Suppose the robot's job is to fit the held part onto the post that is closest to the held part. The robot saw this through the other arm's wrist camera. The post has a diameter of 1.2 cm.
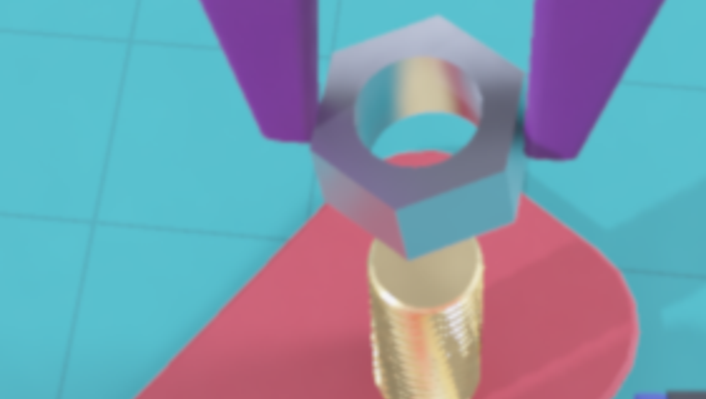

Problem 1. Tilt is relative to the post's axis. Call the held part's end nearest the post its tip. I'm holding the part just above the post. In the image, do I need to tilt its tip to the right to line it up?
No
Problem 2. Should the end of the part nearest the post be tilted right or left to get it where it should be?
left
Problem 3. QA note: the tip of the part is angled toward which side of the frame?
Right
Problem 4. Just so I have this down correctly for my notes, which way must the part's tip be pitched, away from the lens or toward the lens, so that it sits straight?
Away
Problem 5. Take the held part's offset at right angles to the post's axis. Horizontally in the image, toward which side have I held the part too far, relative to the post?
The right.
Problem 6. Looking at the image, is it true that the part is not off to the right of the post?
No
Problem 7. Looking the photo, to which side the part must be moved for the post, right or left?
Left
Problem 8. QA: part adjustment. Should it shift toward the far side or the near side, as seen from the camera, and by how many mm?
Near side, 4.9 mm
